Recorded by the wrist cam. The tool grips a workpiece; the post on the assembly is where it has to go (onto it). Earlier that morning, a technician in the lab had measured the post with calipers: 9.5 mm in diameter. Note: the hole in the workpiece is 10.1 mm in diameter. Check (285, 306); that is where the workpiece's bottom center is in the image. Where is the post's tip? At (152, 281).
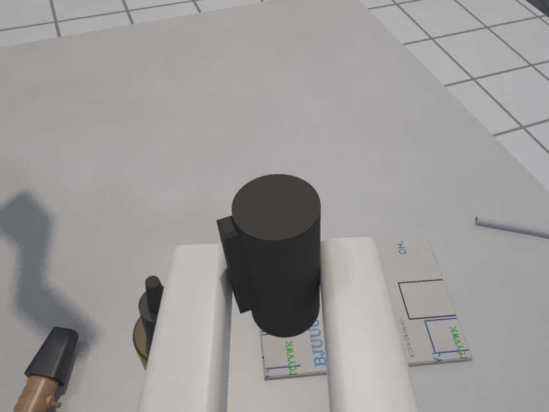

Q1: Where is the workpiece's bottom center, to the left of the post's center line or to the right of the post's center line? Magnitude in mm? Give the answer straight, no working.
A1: right, 25.1 mm
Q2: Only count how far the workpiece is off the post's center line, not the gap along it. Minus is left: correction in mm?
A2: -25.1 mm
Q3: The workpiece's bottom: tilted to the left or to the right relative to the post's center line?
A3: right
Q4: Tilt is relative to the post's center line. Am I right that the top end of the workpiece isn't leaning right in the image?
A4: Yes
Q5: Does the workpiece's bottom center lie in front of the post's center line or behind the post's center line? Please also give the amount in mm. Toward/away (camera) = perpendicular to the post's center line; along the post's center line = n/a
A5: in front, 10.0 mm
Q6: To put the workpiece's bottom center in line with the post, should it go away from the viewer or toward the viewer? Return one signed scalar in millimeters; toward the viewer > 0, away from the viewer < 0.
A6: -10.0
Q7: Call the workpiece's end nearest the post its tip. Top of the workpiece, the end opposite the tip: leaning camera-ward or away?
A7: Away
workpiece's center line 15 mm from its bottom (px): (281, 260)
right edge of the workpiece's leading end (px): (318, 301)
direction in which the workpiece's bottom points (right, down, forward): [0.06, 0.67, 0.74]
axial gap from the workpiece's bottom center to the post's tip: 2.7 mm
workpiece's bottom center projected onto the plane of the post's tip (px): (284, 313)
